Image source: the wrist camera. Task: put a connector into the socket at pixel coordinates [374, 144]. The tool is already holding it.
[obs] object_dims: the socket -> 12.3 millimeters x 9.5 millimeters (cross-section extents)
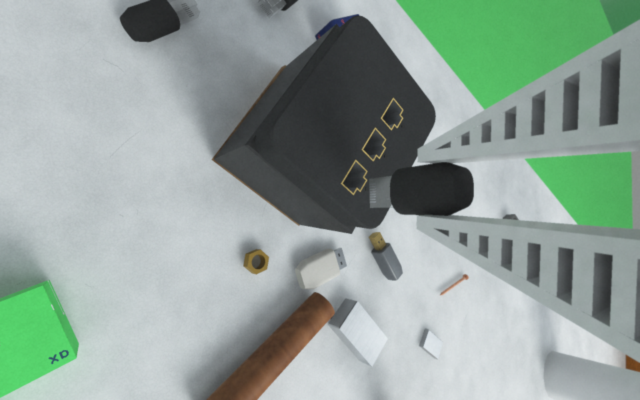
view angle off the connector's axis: 40°
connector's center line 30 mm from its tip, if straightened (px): [437, 192]
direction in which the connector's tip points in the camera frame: [-0.50, 0.02, 0.87]
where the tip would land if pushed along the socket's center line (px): [354, 193]
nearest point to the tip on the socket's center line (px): [396, 139]
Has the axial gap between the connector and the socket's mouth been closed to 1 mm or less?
no
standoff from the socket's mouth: 14 mm
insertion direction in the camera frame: [-0.52, -0.01, 0.86]
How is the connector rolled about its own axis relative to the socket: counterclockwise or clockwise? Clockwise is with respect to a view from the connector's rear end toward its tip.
counterclockwise
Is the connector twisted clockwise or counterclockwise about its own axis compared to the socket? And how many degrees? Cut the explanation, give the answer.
counterclockwise, 36°
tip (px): [375, 193]
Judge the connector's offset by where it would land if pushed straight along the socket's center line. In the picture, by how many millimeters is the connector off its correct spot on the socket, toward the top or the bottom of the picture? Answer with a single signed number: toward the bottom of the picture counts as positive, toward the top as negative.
+21 mm
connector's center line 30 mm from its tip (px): [436, 189]
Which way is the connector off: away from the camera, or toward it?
toward
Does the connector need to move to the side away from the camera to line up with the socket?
Yes
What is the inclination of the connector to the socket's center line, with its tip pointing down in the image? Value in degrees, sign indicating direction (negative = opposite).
2
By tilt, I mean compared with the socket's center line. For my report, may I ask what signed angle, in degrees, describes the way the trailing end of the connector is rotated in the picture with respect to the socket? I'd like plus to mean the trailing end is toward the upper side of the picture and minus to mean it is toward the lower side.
+2°
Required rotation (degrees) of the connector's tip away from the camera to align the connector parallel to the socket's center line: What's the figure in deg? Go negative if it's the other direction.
-1
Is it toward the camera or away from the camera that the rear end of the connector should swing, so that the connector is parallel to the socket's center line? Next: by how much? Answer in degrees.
away, 1°
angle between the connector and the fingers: 4°
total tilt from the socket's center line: 2°
